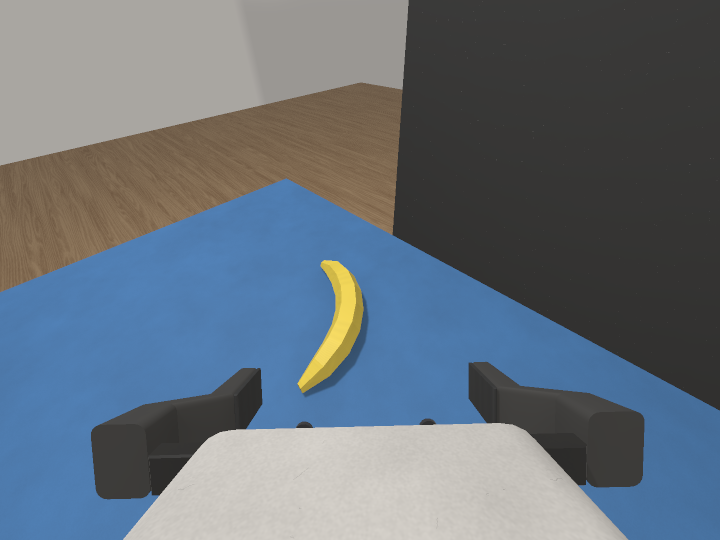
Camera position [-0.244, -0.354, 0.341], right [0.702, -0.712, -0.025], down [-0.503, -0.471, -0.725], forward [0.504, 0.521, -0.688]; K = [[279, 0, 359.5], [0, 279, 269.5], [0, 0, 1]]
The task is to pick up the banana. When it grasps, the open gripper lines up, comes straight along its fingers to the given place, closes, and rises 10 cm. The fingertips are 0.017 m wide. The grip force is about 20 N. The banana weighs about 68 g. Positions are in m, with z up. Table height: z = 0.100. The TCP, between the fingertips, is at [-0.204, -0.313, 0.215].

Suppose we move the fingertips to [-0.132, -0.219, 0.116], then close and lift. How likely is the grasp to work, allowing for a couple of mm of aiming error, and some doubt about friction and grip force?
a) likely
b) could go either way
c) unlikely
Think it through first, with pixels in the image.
Open fingertips: [301, 314] and [395, 311]
Their height above the table: 0.016 m
Way in: clear.
The fingers overlap it by 0.024 m from their tips.
Width at the pads: 0.029 m
Once gripped, the pads press on it about 10° from head-on.
Weight: about 68 g
Center of mass: [340, 310]
The pads can hold that.
Answer: a

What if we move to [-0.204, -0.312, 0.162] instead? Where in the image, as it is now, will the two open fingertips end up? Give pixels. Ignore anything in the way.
[284, 424] and [445, 420]

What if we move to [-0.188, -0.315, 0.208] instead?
[295, 372] and [485, 367]

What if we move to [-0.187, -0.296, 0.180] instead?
[286, 371] and [443, 366]

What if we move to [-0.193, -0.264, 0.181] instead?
[250, 345] and [395, 341]

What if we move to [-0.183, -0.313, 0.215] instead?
[298, 356] and [489, 351]

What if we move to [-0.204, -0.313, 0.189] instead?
[274, 407] and [456, 402]

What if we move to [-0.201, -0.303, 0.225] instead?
[250, 357] and [457, 351]

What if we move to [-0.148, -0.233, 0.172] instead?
[284, 292] and [400, 289]
